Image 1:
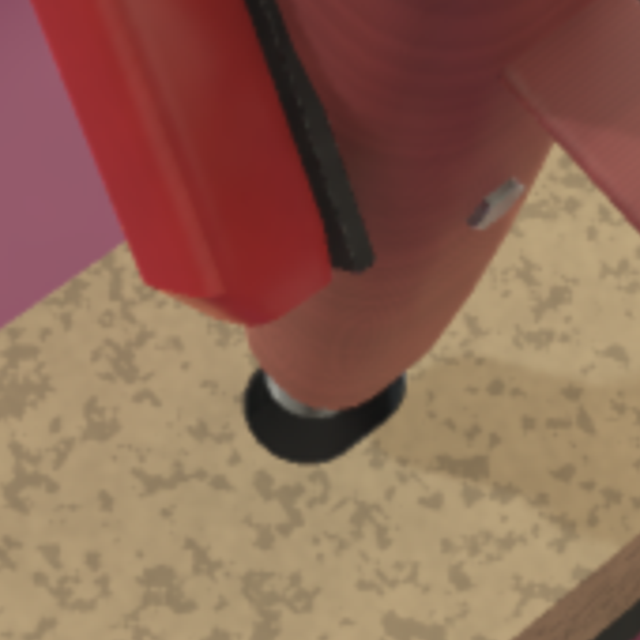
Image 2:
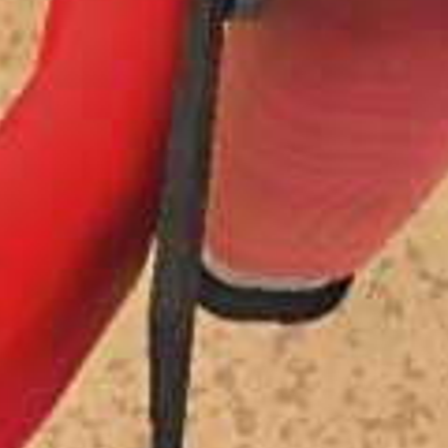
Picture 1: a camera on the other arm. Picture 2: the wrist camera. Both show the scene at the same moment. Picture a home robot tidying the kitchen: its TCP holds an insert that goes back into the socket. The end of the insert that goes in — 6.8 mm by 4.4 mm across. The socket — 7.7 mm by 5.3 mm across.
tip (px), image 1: (334, 356)
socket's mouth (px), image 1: (325, 392)
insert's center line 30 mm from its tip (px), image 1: (424, 46)
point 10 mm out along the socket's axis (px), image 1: (354, 289)
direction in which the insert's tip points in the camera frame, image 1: [-0.11, 0.26, 0.96]
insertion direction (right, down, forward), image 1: [-0.13, 0.36, 0.92]
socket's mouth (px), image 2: (267, 260)
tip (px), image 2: (269, 242)
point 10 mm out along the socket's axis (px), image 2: (286, 191)
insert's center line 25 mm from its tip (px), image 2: (382, 13)
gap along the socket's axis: 0.32 cm
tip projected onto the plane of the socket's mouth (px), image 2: (263, 263)
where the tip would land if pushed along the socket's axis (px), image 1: (325, 387)
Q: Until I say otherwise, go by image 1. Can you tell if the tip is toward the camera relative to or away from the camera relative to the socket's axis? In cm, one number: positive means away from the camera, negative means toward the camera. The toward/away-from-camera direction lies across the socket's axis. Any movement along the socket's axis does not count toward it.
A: +0.02
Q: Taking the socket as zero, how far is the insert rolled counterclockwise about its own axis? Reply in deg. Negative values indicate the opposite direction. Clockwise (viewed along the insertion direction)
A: 0
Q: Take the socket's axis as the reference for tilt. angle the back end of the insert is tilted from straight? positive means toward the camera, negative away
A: +7°
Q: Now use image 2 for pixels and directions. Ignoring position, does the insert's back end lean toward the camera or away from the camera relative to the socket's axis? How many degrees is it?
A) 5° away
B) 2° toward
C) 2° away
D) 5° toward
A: A
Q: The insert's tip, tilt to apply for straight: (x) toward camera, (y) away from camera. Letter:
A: y
